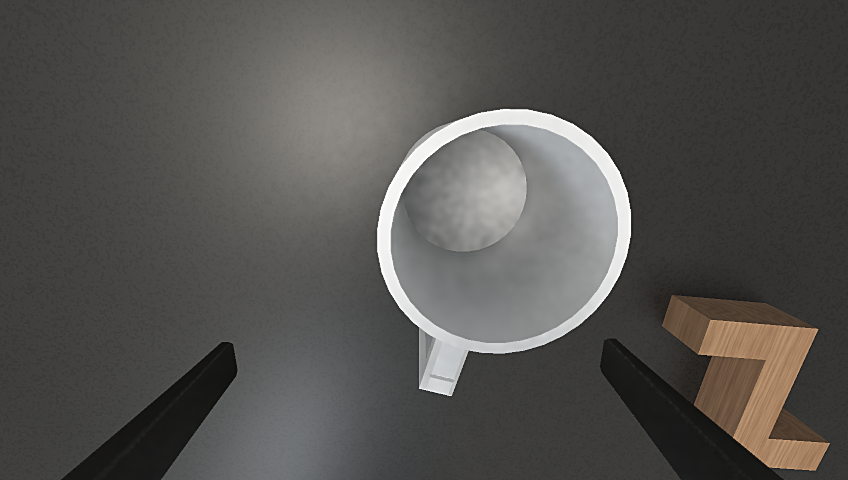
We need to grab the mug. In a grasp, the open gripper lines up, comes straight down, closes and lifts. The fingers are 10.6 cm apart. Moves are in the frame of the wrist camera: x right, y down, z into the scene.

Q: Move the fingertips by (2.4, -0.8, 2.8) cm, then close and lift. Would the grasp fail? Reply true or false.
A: false

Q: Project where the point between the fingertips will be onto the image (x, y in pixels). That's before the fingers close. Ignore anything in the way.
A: (486, 308)

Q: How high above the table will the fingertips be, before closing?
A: 6.2 cm

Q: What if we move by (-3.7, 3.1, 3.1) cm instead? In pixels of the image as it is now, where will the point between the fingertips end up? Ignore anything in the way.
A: (322, 410)

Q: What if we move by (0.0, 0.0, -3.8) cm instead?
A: (417, 422)
